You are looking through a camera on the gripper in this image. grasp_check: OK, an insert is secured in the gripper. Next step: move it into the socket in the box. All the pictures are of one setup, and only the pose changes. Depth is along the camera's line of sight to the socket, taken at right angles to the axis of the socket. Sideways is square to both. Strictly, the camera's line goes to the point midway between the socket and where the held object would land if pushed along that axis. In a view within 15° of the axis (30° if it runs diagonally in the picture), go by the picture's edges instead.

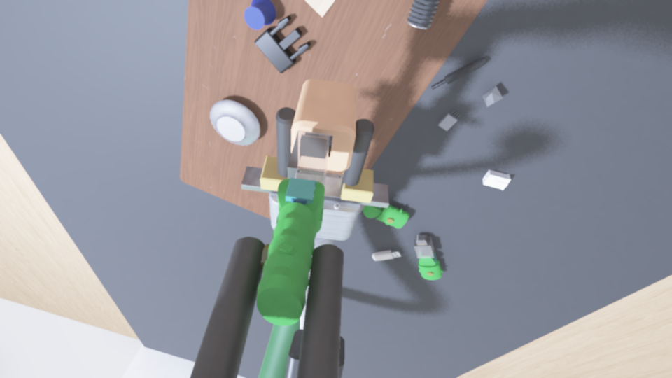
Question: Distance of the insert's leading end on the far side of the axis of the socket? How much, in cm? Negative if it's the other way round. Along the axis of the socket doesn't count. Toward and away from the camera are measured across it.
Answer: -0.56
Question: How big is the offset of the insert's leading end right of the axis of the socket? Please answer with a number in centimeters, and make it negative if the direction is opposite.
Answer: -0.19
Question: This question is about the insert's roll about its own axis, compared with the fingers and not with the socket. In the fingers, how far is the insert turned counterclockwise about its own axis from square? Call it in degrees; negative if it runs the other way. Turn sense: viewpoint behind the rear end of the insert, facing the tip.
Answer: 0
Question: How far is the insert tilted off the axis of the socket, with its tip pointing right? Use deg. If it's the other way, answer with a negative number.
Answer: +2
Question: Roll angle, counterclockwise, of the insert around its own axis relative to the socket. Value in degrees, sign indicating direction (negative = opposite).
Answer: +1
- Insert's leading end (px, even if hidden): [315, 139]
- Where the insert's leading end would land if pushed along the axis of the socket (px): [315, 136]
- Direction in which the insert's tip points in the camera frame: [0.07, -0.71, 0.70]

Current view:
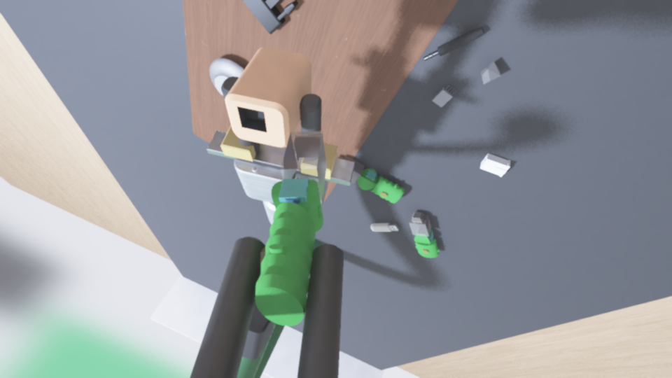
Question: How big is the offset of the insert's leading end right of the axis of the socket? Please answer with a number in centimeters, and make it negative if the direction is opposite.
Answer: +3.28
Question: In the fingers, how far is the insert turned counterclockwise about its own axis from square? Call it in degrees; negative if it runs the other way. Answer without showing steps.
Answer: +9
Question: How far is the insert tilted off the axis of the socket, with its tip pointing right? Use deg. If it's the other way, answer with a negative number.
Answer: -5
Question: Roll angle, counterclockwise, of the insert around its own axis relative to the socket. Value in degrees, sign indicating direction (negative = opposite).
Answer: +9
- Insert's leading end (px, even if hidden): [311, 139]
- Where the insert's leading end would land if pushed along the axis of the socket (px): [313, 134]
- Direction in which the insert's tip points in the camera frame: [0.04, -0.71, 0.70]

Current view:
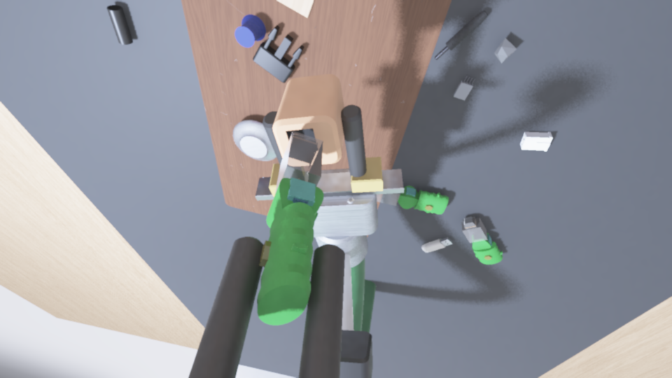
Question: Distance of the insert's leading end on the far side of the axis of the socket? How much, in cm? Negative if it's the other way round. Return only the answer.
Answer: -0.04
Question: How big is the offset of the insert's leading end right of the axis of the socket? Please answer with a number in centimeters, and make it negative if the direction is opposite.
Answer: +0.03
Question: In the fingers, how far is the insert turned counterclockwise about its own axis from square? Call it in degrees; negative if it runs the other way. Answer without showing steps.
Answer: -17
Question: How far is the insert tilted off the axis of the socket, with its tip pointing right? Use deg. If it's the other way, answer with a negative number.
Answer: -3
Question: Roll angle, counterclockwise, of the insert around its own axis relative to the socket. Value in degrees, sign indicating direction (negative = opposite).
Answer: -31
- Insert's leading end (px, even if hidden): [302, 143]
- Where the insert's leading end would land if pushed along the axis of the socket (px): [303, 140]
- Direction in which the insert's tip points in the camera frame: [-0.02, -0.69, 0.73]

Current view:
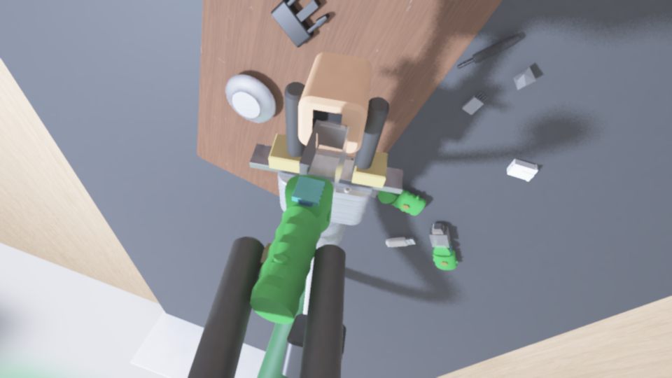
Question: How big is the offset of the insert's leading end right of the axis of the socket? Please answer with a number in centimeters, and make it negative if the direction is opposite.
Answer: +0.53
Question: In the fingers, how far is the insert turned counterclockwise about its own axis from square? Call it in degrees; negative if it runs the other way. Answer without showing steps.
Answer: +1
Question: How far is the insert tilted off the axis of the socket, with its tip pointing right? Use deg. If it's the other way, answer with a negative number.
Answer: +5
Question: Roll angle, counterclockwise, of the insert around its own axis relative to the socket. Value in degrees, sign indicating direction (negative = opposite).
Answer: +1
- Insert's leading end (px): [335, 129]
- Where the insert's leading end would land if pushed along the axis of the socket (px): [336, 125]
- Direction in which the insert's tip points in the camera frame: [0.22, -0.78, 0.59]

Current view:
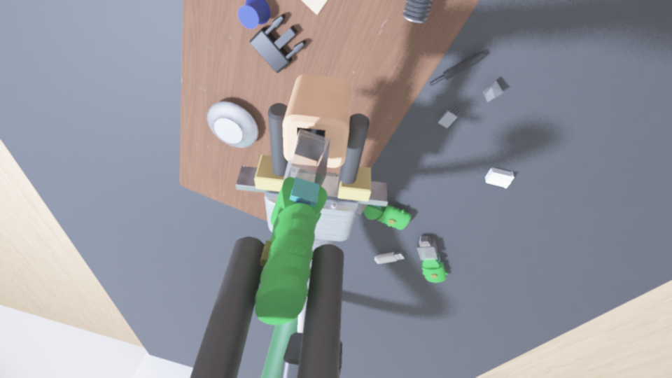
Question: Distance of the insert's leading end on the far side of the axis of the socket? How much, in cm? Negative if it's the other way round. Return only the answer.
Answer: +0.03
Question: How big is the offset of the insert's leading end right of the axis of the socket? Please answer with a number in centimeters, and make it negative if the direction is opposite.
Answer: -0.01
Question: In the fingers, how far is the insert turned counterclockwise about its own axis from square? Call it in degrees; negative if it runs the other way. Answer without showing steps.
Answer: -16
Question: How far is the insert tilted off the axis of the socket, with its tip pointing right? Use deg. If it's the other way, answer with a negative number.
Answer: 0
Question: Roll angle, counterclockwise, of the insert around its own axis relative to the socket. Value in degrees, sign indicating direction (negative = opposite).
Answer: -16
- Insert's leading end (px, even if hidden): [310, 140]
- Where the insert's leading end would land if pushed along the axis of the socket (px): [310, 140]
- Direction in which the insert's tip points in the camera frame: [0.04, -0.70, 0.71]

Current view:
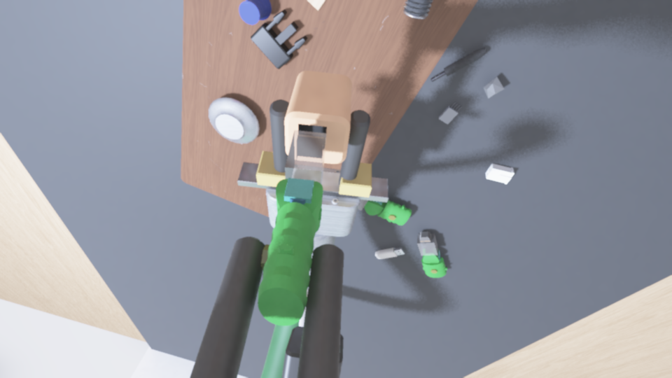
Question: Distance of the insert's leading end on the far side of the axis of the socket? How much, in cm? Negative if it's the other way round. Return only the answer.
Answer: 0.00
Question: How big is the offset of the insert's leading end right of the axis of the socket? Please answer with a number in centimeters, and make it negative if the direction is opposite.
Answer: 0.00
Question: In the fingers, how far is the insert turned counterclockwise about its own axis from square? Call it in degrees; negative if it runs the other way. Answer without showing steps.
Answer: 0
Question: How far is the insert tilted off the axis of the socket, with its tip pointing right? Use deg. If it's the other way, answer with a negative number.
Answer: 0
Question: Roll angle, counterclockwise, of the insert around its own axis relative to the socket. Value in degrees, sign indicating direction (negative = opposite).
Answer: 0
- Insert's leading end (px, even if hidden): [311, 139]
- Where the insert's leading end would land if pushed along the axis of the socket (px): [312, 136]
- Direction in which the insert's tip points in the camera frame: [0.04, -0.71, 0.70]

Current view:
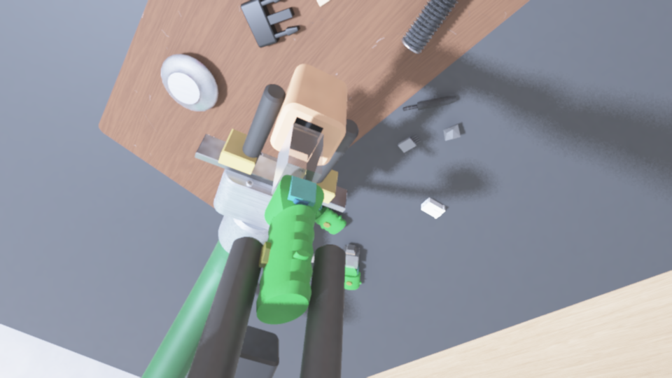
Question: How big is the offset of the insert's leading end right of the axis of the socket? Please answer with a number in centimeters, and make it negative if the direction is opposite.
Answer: -0.17
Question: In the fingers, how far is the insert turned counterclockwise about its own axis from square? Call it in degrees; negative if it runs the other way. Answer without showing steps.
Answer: -21
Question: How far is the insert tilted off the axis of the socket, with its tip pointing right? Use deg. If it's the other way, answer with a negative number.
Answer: -4
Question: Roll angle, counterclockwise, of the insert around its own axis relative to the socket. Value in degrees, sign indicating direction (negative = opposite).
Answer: 0
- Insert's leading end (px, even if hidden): [301, 133]
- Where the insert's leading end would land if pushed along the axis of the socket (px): [301, 133]
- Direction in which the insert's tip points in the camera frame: [-0.01, -0.75, 0.66]

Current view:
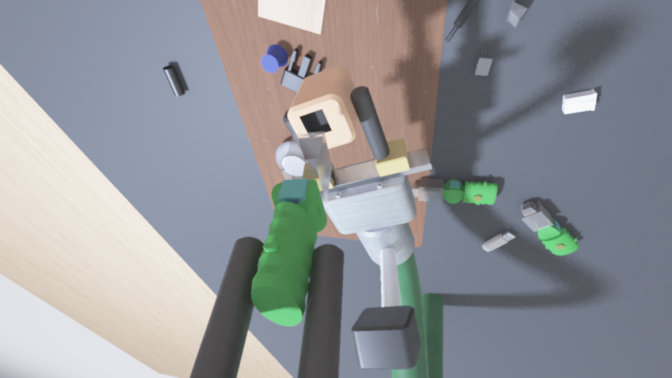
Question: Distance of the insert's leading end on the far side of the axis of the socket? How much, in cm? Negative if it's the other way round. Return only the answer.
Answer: -0.19
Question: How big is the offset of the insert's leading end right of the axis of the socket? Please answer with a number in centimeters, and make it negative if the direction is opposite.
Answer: +0.27
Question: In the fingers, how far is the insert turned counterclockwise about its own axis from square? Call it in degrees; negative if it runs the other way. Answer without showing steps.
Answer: +15
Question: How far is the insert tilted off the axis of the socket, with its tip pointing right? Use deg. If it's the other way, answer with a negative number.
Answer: -2
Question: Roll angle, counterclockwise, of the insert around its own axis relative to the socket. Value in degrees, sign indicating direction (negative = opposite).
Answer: -13
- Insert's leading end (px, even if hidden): [315, 141]
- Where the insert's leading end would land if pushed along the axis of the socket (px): [320, 122]
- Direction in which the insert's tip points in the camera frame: [0.08, -0.70, 0.71]
